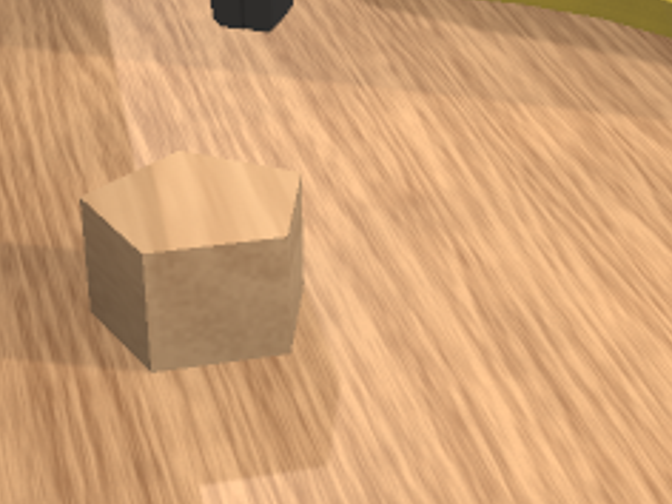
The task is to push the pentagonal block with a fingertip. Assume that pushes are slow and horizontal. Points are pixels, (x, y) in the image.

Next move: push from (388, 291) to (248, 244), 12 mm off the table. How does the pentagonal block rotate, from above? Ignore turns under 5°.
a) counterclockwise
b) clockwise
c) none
a
